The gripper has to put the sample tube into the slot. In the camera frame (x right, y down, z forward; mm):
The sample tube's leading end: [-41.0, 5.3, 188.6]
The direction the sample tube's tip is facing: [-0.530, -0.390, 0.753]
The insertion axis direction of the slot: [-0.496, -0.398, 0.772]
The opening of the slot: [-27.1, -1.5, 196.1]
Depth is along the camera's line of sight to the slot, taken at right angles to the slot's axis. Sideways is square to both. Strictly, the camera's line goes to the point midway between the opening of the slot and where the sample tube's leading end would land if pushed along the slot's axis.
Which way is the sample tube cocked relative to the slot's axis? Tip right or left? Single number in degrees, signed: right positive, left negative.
-2
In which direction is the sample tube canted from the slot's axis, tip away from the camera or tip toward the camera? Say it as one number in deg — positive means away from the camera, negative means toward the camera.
-1
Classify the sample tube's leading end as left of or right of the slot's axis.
left
